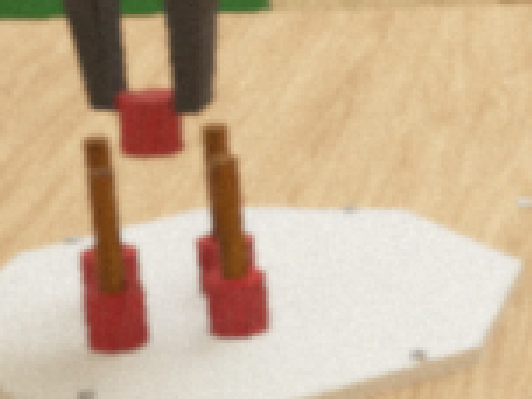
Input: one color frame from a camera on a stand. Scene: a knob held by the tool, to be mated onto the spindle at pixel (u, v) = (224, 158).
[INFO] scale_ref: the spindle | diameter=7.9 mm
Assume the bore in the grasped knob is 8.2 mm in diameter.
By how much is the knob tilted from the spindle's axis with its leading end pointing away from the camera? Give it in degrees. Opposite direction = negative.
-2
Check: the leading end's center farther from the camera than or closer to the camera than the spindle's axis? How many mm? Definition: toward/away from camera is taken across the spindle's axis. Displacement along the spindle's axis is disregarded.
Hard to tell from this view: probably between 1 mm closer and 13 mm farther. A closer look or another angle would help.
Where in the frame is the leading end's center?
(152, 151)
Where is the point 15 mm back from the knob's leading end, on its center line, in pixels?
(149, 97)
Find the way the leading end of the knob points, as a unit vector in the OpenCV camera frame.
[0.02, 0.96, 0.27]
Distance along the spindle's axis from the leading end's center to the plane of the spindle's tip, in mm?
2 mm
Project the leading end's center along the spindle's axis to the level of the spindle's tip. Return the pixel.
(153, 158)
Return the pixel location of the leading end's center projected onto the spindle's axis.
(223, 151)
